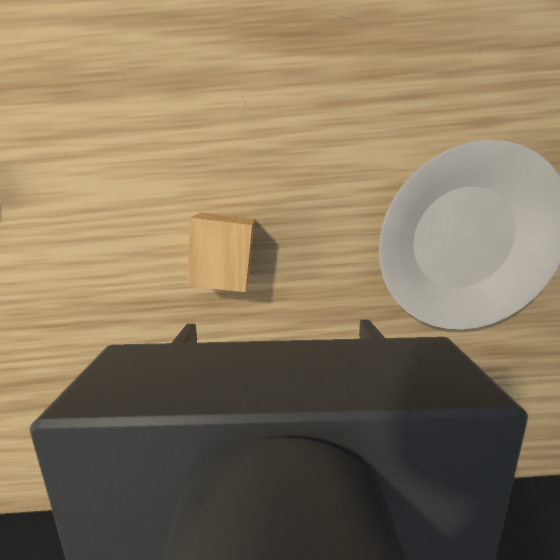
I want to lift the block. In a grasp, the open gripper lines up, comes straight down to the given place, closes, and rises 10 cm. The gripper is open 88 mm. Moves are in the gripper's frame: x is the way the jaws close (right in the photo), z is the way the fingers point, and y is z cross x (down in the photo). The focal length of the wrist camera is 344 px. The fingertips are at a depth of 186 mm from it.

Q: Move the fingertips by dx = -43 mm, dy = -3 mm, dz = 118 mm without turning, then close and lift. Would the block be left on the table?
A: No.

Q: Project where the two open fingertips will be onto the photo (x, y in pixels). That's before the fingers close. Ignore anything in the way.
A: (175, 270) and (277, 267)

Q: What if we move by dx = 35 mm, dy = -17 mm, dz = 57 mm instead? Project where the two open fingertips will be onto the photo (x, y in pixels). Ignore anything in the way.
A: (264, 271) and (392, 269)

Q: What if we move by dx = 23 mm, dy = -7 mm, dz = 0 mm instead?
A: (239, 318) and (403, 314)

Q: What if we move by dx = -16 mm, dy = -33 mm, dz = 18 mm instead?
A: (169, 265) and (326, 261)

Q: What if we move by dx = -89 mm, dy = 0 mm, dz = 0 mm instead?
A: (31, 336) and (195, 332)

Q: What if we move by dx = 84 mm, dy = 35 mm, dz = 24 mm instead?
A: (341, 361) and (479, 358)

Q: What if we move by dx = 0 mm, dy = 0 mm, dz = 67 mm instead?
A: (216, 291) and (337, 288)

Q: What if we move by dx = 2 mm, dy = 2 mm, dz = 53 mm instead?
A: (216, 301) and (344, 298)

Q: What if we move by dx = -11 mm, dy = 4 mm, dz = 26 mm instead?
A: (188, 319) and (331, 316)
